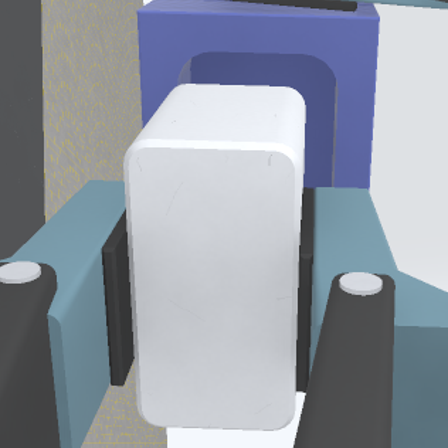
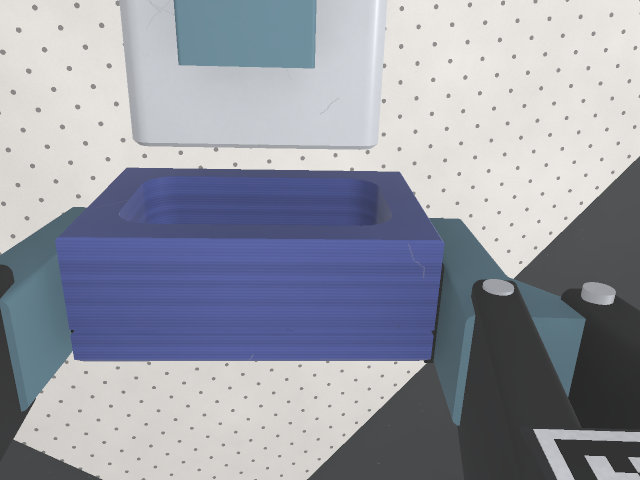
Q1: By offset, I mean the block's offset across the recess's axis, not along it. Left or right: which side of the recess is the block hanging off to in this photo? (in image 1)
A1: left
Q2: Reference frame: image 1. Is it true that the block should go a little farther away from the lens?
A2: No
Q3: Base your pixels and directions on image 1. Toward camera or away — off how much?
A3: 0.6 mm away from the camera.
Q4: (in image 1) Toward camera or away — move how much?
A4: 0.6 mm toward the camera.
